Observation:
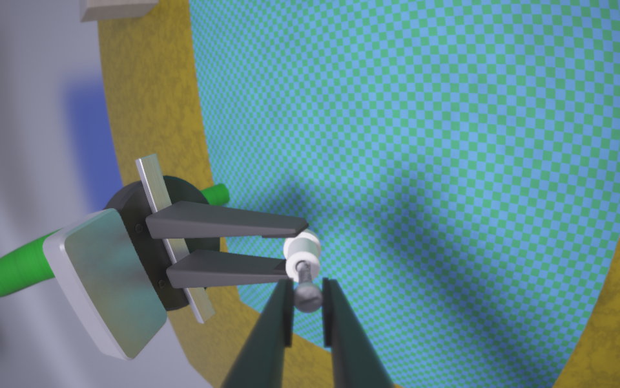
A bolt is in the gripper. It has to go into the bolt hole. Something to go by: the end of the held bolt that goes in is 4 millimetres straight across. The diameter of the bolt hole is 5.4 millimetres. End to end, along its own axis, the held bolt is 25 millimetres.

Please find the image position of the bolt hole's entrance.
(303, 268)
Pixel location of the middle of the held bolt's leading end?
(303, 267)
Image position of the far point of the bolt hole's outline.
(303, 275)
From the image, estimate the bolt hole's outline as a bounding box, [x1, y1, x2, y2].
[295, 260, 311, 275]
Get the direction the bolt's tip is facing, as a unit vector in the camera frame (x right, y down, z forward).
[-0.07, -0.11, 0.99]
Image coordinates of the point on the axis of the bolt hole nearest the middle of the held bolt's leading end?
(303, 271)
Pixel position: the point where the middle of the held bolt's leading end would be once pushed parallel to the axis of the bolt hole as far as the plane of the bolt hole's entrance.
(303, 264)
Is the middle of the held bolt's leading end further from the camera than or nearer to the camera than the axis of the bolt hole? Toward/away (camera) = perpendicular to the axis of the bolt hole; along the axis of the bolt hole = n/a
Nearer
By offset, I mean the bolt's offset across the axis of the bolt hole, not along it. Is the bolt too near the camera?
Yes
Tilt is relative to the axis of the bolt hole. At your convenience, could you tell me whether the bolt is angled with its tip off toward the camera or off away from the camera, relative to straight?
Away
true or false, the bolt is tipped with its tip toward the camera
false
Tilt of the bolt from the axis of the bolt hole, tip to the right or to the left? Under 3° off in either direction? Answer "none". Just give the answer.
none
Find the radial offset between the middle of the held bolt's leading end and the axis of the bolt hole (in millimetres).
1.4
